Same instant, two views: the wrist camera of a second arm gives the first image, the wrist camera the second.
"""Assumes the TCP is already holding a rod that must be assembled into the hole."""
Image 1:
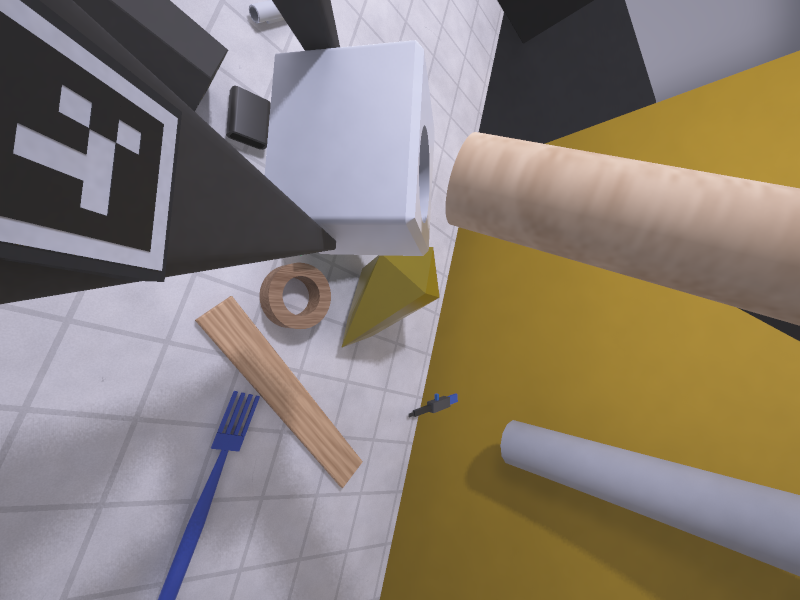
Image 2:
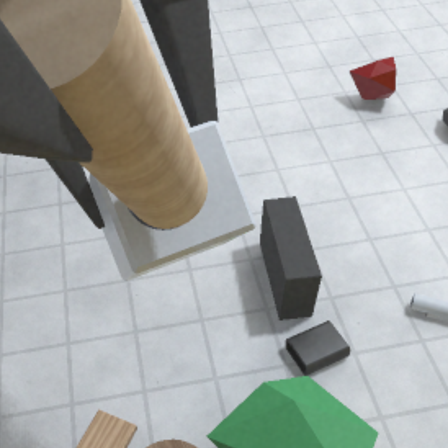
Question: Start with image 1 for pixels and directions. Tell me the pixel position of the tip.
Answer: [464, 181]
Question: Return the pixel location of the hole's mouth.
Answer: [425, 176]
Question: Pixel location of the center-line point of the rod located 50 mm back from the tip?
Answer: [649, 224]
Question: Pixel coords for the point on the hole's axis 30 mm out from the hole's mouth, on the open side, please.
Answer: [527, 174]
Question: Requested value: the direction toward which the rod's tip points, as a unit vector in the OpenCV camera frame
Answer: [-0.86, -0.35, 0.36]
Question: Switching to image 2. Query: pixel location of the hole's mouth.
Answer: [162, 190]
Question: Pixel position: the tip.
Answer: [167, 188]
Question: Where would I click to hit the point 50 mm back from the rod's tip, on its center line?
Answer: [126, 130]
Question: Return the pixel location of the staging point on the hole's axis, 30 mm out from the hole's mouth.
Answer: [178, 168]
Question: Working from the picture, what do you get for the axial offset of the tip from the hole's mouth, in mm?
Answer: 12.0 mm
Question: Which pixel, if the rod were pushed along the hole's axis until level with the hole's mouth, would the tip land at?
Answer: [161, 196]
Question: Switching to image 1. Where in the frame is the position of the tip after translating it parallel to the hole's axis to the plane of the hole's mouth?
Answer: [425, 181]
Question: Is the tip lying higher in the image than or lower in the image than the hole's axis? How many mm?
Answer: lower, 1.5 mm
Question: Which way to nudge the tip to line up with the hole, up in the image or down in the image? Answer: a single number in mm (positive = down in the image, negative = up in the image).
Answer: -1.5
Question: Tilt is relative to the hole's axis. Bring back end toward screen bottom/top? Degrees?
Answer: Toward screen top, 13°
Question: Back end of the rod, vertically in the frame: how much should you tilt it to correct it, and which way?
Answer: 13°, up
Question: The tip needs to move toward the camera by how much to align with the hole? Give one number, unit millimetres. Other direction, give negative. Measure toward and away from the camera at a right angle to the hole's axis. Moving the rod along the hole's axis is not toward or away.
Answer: 1.2
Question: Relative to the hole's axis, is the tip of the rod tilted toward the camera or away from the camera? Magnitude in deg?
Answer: away, 18°
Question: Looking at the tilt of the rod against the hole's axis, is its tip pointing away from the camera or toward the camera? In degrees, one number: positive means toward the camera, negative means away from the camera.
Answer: -18
